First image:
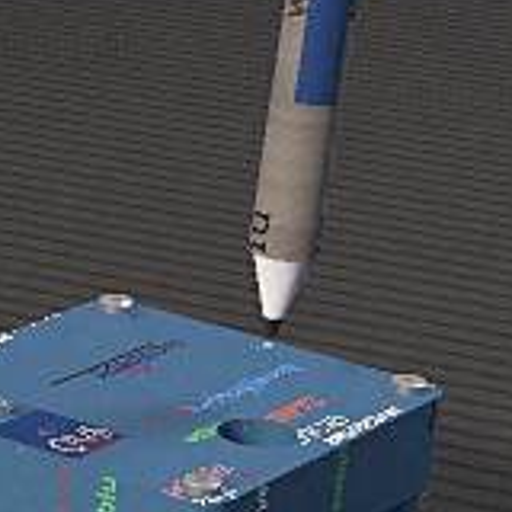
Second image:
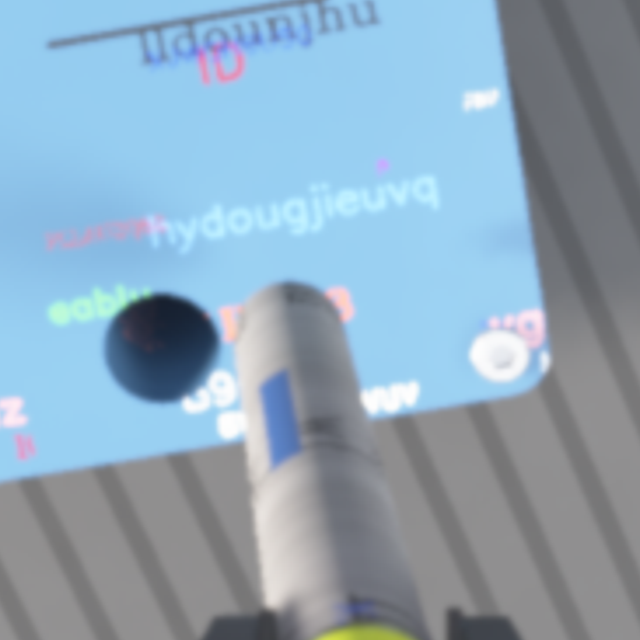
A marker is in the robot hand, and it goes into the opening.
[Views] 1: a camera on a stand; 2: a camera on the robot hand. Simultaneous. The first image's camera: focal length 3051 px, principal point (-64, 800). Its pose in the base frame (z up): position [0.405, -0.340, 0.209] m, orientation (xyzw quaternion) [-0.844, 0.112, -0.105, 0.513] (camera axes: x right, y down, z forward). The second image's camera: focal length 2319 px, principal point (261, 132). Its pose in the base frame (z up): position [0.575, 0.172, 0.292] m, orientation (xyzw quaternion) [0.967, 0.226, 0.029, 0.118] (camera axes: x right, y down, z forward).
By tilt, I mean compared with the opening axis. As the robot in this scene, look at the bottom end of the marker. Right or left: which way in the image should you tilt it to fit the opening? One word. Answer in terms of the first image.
right
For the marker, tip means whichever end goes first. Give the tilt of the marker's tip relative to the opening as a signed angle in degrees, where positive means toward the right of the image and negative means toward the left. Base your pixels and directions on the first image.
-2°
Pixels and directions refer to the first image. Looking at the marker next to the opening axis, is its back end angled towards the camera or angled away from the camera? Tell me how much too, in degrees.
Away, 2°
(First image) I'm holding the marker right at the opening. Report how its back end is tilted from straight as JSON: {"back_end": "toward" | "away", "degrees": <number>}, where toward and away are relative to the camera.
{"back_end": "away", "degrees": 2}
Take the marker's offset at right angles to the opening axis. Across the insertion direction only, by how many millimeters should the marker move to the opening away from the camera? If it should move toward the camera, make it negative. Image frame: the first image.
-17 mm
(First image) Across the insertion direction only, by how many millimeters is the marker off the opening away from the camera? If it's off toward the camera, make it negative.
+17 mm
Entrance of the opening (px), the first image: (258, 433)
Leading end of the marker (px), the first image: (270, 336)
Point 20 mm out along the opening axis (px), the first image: (272, 314)
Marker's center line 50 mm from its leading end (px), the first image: (316, 33)
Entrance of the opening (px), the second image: (162, 348)
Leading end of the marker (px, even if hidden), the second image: (280, 290)
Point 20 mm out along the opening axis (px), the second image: (155, 411)
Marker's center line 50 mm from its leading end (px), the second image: (315, 466)
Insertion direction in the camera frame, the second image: [0.00, -0.24, 0.97]
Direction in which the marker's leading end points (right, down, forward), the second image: [-0.05, -0.24, 0.97]
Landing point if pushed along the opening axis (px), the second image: (279, 261)
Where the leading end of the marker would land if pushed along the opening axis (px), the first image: (263, 399)
